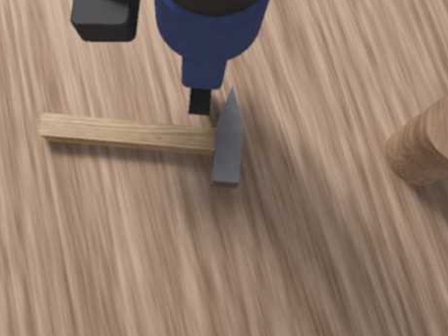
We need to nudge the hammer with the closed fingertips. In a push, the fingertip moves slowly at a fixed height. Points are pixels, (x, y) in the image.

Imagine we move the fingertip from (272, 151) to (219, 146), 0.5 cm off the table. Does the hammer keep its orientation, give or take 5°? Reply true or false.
true
